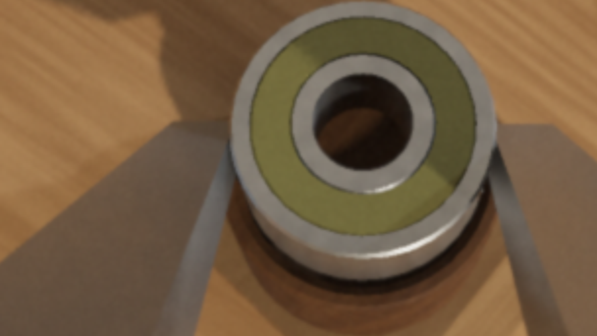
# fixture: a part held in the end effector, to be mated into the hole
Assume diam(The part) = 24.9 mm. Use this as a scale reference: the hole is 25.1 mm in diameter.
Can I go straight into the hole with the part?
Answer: Yes. It's lined up and straight, so guide it straight in.
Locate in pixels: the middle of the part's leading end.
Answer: (362, 153)
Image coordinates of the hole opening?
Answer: (362, 160)
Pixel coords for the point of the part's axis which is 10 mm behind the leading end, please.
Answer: (362, 122)
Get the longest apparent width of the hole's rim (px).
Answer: 243
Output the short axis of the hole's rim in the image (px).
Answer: 237
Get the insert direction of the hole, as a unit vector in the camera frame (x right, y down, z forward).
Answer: [0.00, 0.45, 0.89]
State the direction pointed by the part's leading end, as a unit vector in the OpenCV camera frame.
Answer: [0.00, 0.45, 0.89]
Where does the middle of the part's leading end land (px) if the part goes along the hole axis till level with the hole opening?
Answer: (362, 160)
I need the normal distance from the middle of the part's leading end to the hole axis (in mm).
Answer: 0.0
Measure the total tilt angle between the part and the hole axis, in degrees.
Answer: 0
